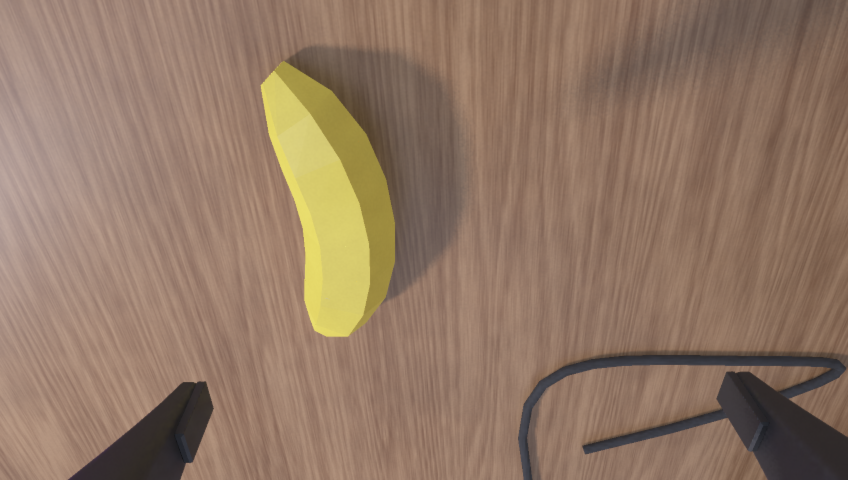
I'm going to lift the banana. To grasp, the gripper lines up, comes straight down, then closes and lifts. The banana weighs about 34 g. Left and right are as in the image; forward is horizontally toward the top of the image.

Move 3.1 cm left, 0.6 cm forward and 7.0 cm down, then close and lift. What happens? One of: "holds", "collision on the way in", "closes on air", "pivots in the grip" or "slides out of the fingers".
holds

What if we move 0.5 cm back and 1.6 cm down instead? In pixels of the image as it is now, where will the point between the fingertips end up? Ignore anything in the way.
(458, 353)
